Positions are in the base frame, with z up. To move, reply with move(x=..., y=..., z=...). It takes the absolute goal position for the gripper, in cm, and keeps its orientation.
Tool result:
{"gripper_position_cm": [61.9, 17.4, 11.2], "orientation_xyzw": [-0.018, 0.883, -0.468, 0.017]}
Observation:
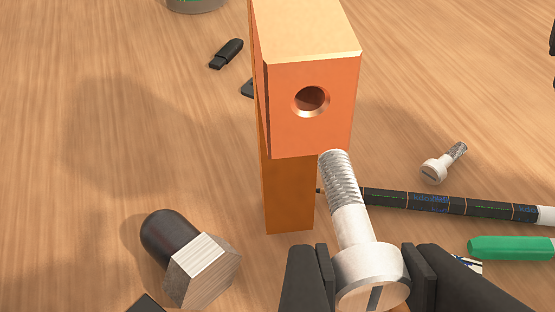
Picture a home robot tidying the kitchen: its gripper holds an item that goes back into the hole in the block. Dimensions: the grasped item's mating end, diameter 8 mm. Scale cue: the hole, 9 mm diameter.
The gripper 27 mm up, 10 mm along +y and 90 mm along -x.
move(x=52.9, y=18.4, z=13.9)
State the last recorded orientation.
[-0.018, 0.883, -0.468, 0.017]
